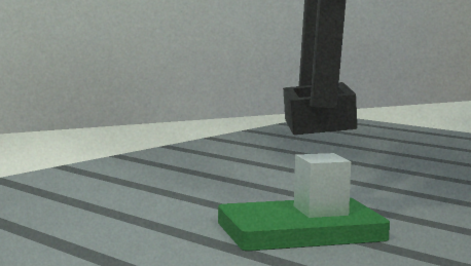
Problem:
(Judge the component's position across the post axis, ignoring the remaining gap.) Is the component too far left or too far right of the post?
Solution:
left
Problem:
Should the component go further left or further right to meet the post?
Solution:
right
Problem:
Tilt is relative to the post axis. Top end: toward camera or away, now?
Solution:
toward
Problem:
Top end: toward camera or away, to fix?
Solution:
away
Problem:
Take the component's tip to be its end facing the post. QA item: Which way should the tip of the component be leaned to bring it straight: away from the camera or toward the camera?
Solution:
The tip should be leaned 5.5° toward the camera.
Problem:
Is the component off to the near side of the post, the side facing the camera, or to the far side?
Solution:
far
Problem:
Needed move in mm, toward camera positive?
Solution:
3.1 mm
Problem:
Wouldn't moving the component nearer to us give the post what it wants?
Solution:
Yes
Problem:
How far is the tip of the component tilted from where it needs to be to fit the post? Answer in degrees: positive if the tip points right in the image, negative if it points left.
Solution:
+5.0°
